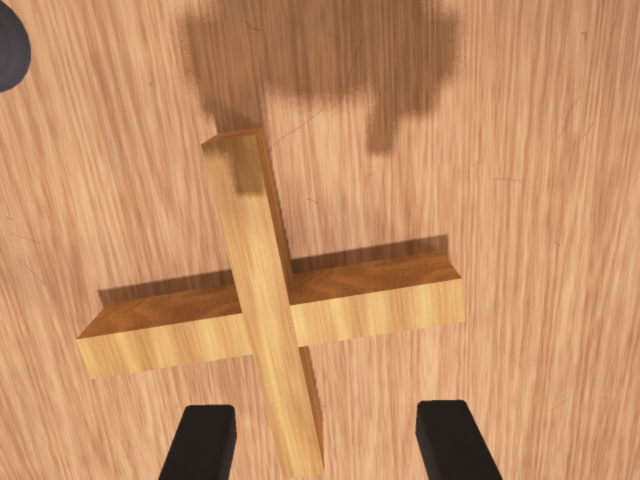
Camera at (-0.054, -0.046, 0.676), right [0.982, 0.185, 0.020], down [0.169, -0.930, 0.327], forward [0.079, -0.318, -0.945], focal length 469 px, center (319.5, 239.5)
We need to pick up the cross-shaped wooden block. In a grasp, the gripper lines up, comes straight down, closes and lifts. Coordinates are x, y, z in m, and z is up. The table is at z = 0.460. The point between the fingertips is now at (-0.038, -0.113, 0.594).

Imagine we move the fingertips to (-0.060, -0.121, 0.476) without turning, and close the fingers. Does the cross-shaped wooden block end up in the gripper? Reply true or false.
true
